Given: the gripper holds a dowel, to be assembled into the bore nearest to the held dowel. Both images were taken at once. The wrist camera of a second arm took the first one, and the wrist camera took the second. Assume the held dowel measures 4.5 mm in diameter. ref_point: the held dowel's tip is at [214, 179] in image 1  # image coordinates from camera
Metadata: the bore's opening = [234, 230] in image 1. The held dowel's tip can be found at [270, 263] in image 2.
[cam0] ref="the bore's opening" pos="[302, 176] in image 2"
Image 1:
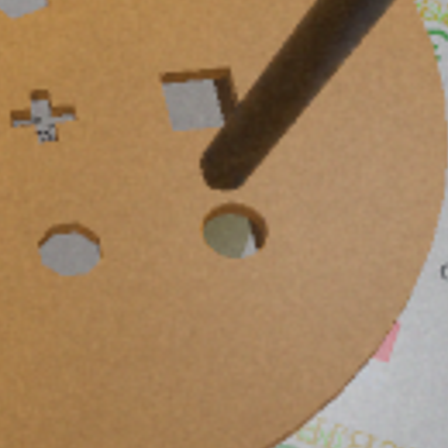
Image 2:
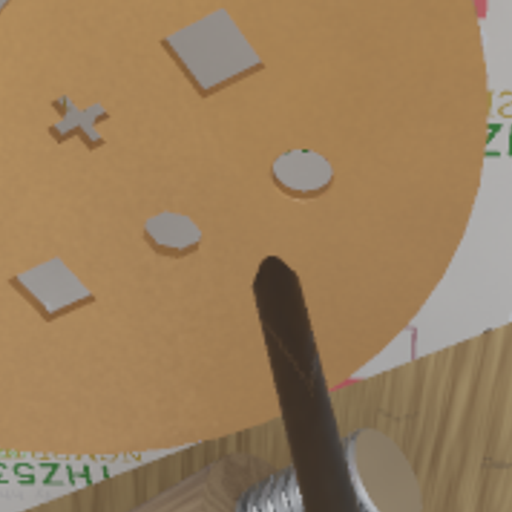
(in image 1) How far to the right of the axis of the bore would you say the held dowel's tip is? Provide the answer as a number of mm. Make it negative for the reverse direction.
-2.8

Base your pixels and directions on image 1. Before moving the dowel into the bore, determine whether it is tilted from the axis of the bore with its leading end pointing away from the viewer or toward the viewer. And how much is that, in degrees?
Away, 10°

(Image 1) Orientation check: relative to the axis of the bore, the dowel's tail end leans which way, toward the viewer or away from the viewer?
Toward

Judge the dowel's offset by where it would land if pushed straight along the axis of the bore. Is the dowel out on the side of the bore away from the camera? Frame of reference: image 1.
No

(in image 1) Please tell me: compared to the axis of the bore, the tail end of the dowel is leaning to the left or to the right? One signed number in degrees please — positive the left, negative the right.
-13

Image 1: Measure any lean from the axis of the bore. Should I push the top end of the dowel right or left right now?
Left
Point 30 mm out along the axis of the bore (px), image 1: [286, 7]
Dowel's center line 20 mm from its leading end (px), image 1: [295, 75]
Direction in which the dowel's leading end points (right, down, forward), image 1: [-0.22, 0.20, 0.95]
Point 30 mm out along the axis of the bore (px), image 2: [277, 389]
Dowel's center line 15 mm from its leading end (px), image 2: [300, 385]
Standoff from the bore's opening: 10.2 mm
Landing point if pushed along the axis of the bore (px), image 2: [279, 198]
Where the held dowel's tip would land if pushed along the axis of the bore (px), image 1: [201, 245]
